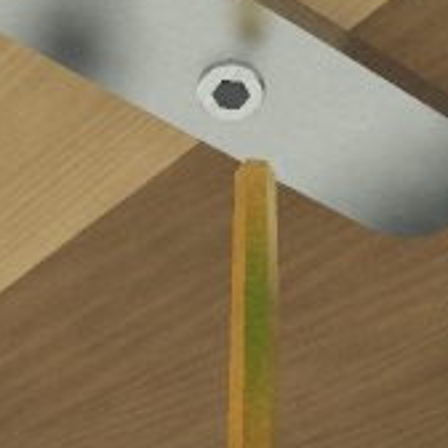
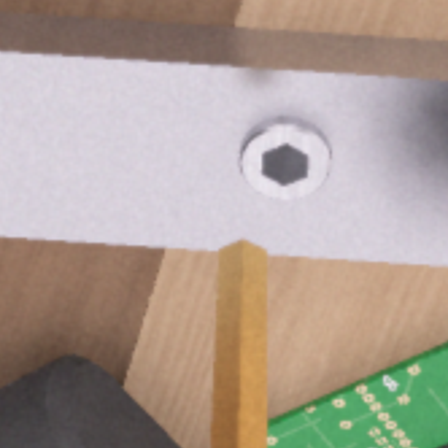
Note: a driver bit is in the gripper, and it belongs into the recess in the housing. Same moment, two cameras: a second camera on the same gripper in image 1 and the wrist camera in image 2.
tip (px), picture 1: [255, 171]
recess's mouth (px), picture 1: [231, 95]
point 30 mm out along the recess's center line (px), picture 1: [230, 213]
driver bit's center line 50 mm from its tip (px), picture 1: [255, 429]
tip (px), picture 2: [242, 257]
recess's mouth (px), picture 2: [285, 165]
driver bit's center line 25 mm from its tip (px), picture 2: [239, 426]
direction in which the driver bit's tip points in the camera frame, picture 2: [0.01, -0.51, 0.86]
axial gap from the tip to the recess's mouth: 17.8 mm
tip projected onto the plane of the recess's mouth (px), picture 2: [250, 165]
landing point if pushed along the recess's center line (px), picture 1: [253, 105]
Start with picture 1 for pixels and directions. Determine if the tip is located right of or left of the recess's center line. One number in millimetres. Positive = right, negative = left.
3.8
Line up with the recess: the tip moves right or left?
left
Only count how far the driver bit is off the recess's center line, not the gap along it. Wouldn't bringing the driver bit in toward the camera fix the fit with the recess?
Yes
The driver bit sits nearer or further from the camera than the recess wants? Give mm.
Further, 2.3 mm.
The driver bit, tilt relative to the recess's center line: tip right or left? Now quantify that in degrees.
right, 1.1°
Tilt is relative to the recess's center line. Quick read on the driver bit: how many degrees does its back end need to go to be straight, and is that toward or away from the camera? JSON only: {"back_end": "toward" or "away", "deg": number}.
{"back_end": "away", "deg": 2.3}
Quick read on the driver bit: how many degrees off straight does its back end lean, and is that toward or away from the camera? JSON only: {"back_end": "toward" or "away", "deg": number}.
{"back_end": "toward", "deg": 2.3}
